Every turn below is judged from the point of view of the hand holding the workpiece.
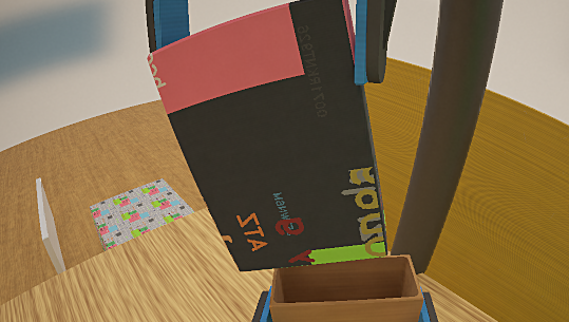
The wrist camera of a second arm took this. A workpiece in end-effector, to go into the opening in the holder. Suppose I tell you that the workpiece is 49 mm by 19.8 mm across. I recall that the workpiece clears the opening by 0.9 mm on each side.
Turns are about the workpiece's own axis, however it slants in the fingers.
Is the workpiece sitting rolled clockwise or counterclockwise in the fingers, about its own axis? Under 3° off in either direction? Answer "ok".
Counterclockwise
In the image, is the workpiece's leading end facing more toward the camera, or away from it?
Away
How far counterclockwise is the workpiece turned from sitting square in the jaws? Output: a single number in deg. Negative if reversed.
+11
